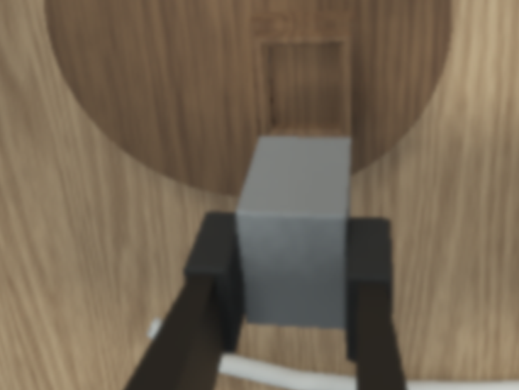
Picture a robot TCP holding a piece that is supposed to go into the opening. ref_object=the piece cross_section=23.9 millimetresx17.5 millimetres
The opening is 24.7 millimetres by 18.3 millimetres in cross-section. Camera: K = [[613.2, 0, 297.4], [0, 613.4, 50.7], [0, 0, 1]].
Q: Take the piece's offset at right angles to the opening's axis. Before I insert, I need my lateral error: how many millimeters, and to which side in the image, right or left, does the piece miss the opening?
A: 2.7 mm, right

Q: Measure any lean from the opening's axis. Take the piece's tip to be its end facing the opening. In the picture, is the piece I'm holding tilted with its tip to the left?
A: No

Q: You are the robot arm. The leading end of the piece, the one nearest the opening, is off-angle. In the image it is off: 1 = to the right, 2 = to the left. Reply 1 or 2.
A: 1
